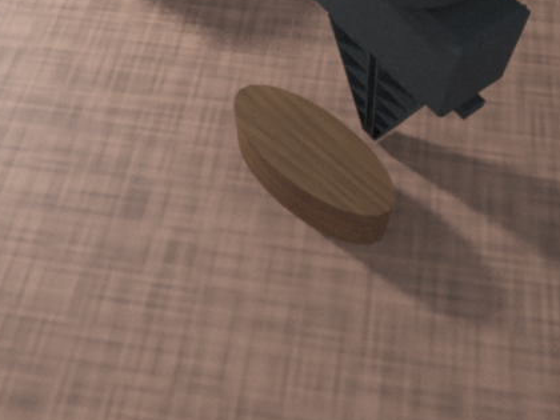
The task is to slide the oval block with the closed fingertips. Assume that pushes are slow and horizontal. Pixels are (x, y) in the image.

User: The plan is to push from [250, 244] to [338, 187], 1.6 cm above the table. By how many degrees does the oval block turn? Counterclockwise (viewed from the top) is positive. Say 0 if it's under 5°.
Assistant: 29
